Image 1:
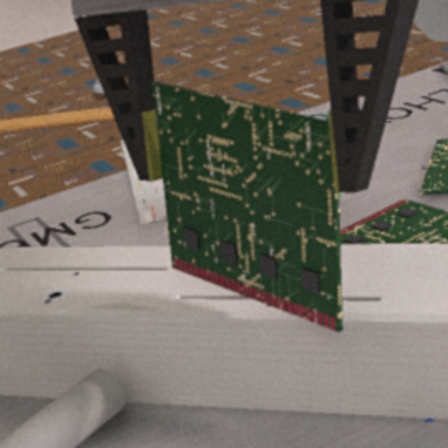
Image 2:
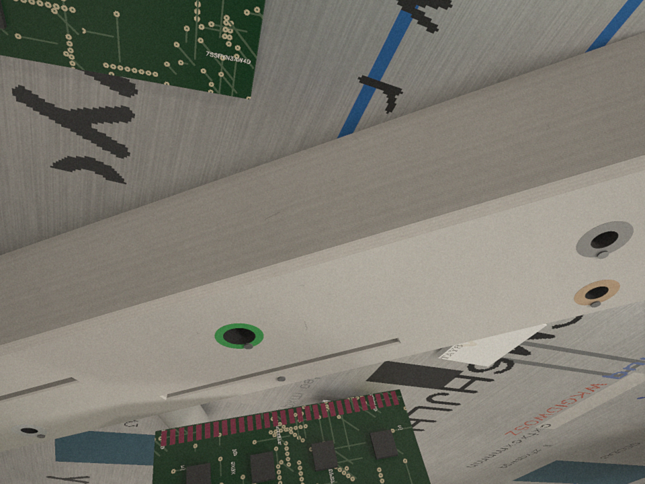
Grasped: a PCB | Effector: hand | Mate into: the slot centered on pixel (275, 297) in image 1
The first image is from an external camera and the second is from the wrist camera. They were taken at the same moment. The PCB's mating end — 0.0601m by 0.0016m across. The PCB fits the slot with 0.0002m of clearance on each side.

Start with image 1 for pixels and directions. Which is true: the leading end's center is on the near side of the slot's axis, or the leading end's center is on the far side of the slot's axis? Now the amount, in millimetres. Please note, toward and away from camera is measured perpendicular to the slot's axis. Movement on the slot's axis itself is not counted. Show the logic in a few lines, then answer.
Image 1: leading end at (252, 297), slot at (275, 297)
Image 2: leading end at (282, 410), slot at (274, 371)
Let g be the gap along the axis, d the offset away from image 1's camera, and s the offset to the right in image 1
s ≈ -6.3 mm
In image 1 it looks 1.1 mm out along the axis: 0.89 g + 0.46 d + 0.01 s = 1.1
In image 2 it looks 9.3 mm out along the axis: 0.89 g - 0.3 d - 0.34 s = 9.3
Solving: g = 5.4 mm, d = -7.9 mm
Answer: 7.9 mm to the near side
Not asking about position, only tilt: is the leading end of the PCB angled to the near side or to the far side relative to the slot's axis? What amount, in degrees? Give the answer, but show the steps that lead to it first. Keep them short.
Leading end at (252, 297)
50 mm back along its center line: (239, 124)
If it were straight, that would be at (217, 124)
The difference has a component of 3.0 px to the near side
At about 1.18 px/mm, that's 3.0 / 1.18 = 2.5 mm
Its tail end leans asin(2.5 / 50) = 3° that way, so its leading end points to the far side
Answer: 3 deg to the far side
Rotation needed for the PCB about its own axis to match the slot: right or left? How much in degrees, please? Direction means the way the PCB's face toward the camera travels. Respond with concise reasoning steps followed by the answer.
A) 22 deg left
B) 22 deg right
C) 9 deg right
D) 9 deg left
Across its leading end, its midline runs from (176, 268) to (338, 330)
Matched to the slot, that would run from (154, 285) to (356, 310)
So it's rolled about 22° left
Answer: B
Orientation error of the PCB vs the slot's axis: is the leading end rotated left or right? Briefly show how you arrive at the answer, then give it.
Leading end at (252, 297)
50 mm back along its center line: (239, 124)
If it were straight, that would be at (217, 124)
The difference has a component of 21.9 px right
At about 3.97 px/mm, that's 21.9 / 3.97 = 5.5 mm
Its tail end leans asin(5.5 / 50) = 6° that way, so its leading end points left
Answer: left
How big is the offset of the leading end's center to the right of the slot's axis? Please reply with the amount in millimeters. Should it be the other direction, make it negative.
-6.3
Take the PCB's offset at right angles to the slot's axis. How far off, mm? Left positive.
6.3 mm
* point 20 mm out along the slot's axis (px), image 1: (263, 233)
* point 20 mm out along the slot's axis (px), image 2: (274, 459)
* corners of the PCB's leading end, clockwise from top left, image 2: (159, 429), (396, 389), (395, 392), (161, 432)
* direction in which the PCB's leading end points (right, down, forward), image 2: [-0.19, -0.70, 0.69]
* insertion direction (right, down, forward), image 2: [-0.07, -0.74, 0.67]
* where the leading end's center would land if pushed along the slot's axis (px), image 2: (281, 389)
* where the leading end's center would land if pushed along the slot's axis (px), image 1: (255, 315)
